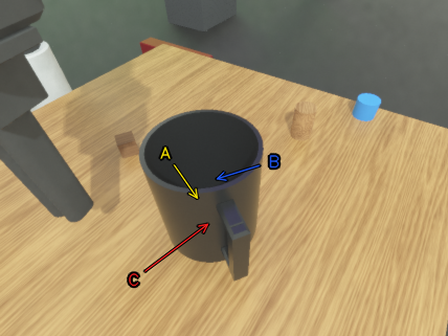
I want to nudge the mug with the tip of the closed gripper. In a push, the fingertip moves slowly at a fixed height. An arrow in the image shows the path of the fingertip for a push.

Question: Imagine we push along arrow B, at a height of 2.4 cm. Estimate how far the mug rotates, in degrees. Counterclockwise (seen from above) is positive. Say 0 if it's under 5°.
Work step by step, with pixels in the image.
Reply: The push goes from [259, 165] to [217, 178].
In the image, it goes mostly left.
The center of mass is at [210, 199]. Projected to the push's height, it's at [212, 211].
The push's line passes above the center of mass.
Pushing left, above the center of mass, turns it counterclockwise.
Answer: 24
